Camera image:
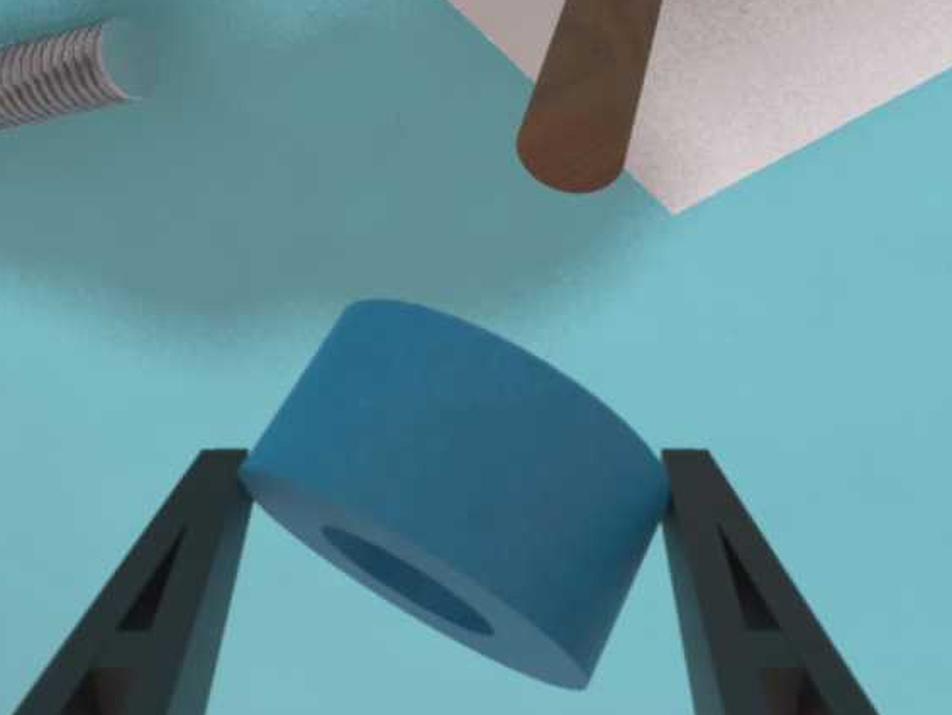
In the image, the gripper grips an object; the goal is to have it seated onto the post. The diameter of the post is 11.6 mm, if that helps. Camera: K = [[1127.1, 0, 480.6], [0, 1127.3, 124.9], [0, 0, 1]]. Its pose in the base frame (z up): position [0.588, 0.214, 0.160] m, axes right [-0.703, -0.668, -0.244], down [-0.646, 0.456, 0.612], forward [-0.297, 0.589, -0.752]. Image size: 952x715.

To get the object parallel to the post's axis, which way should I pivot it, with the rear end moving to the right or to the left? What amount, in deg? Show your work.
Leading end at (500, 408)
10 mm back along its center line: (439, 519)
If it were straight, that would be at (469, 515)
The difference has a component of 27.7 px to the left
At about 13.16 px/mm, that's 27.7 / 13.16 = 2.1 mm
Its rear end leans asin(2.1 / 10) = 12° that way, so its leading end points to the right
So: 12° right
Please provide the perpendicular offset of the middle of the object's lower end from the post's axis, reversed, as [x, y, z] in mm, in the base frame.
[0.2, 0.4, 0.0]
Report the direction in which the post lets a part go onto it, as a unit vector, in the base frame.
[0.00, 0.00, -1.00]
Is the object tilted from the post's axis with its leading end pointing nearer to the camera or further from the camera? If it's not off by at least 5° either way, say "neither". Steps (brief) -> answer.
If it were straight, the object would be seen about 54° from end-on
It's seen about 73° from end-on
Its rear end leans 73 - 54 = 19° further from the camera, so its leading end points nearer to the camera
So: Nearer
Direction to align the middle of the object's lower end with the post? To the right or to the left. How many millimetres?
0.4 mm left
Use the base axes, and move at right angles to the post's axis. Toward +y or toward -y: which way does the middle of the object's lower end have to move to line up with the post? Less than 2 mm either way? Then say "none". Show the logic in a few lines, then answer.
Move to the right ≈ -0.4 mm, along [-0.83, -0.56, 0.00]
Move further from the camera ≈ 0.2 mm, along [-0.56, 0.83, 0.00]
y: -0.4 × -0.56 + 0.2 × 0.83 = 0.4 mm
So: none
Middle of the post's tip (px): (570, 151)
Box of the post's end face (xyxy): [516, 107, 625, 193]
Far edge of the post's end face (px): (558, 190)
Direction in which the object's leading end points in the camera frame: [0.48, -0.73, 0.48]
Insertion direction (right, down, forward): [0.24, -0.61, 0.75]
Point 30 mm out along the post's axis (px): (504, 376)
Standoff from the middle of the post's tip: 33.4 mm
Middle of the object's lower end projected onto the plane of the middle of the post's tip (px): (574, 151)
